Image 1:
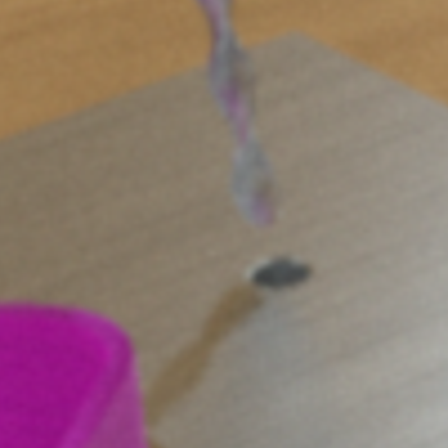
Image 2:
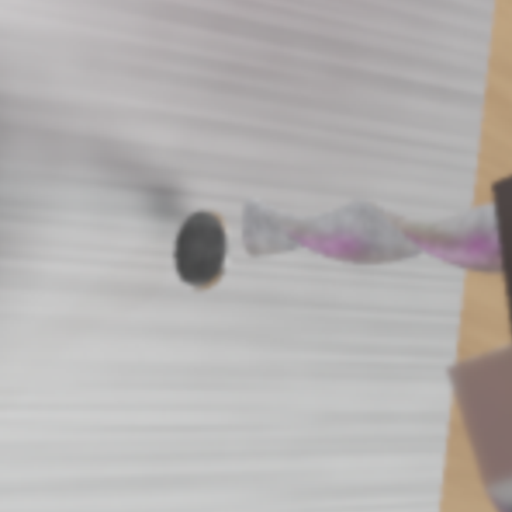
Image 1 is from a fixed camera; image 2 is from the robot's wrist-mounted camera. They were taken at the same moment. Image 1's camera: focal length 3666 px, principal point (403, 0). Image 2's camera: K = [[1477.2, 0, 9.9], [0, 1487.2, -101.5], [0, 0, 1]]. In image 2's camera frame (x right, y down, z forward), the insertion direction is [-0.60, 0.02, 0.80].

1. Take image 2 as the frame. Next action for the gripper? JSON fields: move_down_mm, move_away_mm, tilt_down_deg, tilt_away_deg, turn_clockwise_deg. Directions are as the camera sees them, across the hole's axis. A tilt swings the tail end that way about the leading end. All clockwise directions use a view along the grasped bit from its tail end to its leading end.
{"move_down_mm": 3.1, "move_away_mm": 0.1, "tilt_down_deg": 7, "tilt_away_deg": 3, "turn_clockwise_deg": 0}
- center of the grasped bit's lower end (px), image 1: (261, 220)
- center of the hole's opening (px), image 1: (280, 272)
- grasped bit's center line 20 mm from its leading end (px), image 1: (227, 61)
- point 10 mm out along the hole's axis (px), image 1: (272, 195)
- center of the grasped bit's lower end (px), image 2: (251, 227)
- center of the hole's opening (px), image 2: (203, 250)
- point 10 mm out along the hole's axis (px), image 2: (281, 269)
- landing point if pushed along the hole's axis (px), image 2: (208, 217)
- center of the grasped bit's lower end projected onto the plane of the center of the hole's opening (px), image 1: (266, 263)
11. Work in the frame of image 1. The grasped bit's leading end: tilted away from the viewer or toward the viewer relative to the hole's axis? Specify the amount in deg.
toward, 5 degrees
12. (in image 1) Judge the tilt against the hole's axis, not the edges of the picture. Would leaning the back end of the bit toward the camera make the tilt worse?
No
